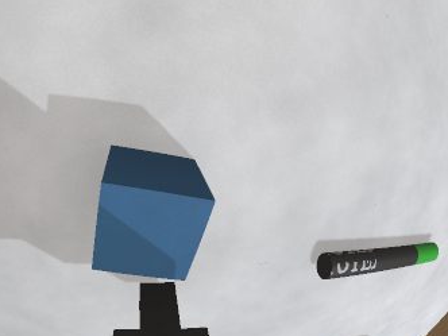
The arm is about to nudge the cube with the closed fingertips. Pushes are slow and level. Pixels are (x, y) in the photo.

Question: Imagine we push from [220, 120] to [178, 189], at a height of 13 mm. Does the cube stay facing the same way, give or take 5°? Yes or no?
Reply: No
